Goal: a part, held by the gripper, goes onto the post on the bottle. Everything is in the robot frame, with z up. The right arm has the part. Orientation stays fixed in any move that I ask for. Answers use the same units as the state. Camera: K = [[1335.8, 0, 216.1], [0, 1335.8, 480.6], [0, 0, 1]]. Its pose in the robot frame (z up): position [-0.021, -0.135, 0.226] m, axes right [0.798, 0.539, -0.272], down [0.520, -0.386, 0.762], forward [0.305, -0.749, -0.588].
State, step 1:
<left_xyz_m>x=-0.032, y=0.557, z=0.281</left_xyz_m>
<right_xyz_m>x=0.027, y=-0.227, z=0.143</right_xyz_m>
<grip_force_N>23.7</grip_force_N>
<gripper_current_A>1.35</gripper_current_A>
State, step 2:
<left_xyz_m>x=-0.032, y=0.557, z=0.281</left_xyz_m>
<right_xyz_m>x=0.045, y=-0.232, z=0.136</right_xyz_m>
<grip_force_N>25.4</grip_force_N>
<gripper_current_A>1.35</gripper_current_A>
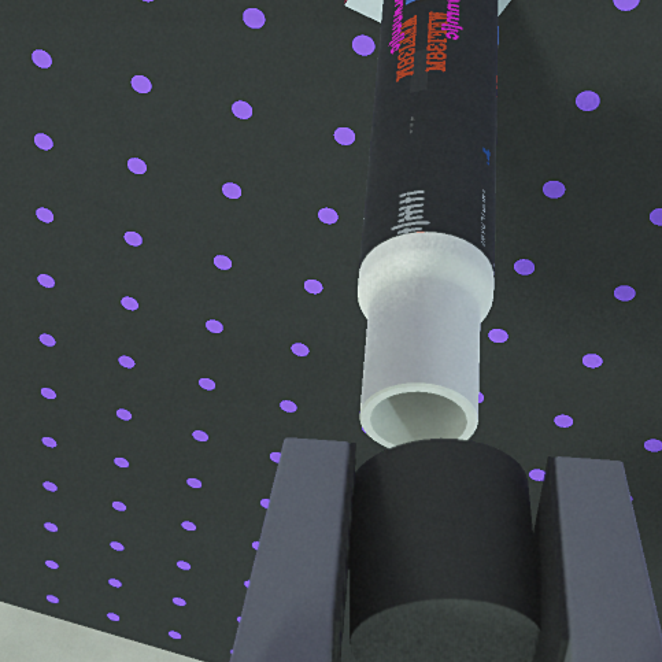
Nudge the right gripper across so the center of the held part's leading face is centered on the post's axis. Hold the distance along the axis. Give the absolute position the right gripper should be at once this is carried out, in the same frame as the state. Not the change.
x=0.061, y=-0.256, z=0.134
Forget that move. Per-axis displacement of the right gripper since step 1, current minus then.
x=0.018, y=-0.005, z=-0.007
